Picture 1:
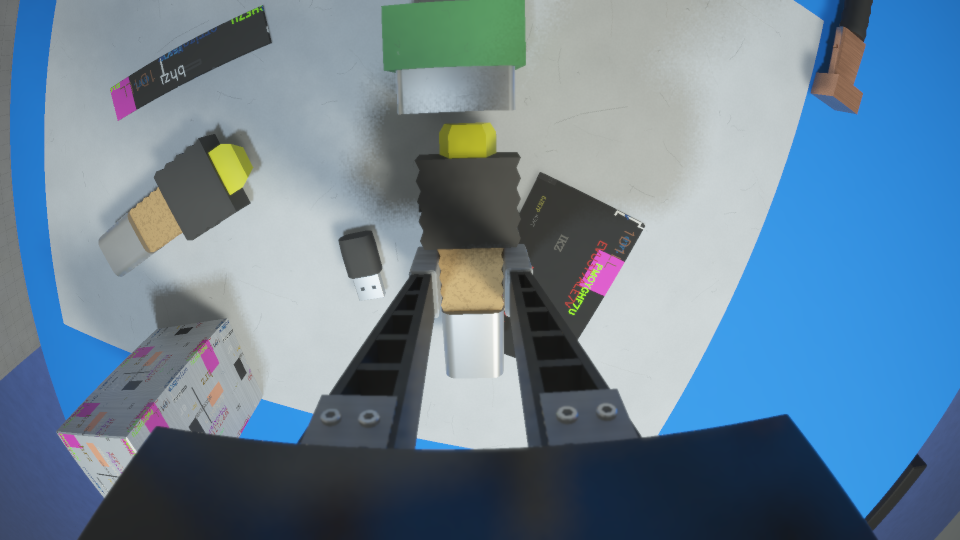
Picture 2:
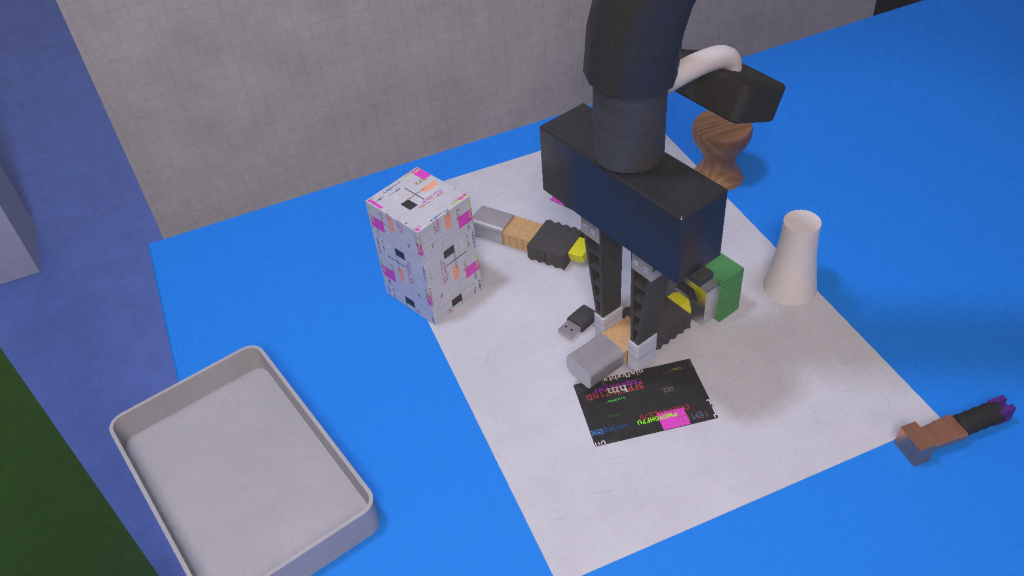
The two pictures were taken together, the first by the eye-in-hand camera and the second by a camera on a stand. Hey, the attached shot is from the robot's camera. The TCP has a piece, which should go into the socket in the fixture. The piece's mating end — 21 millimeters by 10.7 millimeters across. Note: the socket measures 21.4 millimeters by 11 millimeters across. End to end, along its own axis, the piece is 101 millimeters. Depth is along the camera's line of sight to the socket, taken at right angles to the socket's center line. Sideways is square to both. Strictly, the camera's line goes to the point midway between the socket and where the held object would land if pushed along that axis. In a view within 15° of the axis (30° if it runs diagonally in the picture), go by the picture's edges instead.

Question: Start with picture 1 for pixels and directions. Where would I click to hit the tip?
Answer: x=466, y=123

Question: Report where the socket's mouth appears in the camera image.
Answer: x=460, y=109

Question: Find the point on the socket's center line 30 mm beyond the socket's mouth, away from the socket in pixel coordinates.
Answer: x=462, y=194

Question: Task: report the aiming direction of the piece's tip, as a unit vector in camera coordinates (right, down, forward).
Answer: [-0.02, -0.92, -0.39]

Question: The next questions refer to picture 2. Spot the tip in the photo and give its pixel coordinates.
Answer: x=683, y=299

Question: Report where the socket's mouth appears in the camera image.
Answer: x=686, y=290

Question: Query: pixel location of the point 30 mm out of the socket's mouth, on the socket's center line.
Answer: x=656, y=310

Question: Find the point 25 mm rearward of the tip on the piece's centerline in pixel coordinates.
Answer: x=658, y=316

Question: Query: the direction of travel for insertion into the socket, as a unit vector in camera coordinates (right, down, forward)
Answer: [0.78, -0.47, 0.41]

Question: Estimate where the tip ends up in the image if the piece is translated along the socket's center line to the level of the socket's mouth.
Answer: x=688, y=296

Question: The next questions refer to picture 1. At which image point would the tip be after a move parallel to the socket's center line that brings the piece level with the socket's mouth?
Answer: x=466, y=109

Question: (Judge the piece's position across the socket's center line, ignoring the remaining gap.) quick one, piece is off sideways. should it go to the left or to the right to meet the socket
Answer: to the left

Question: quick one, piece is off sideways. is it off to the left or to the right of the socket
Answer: to the right

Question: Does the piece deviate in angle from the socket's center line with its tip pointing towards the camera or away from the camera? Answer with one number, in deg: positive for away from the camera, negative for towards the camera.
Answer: 0

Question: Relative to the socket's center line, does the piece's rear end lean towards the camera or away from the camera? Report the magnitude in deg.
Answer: 0 deg

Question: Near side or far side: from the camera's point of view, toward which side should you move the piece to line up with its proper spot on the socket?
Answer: Near side

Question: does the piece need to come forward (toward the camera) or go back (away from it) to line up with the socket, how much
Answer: forward, 4.3 mm
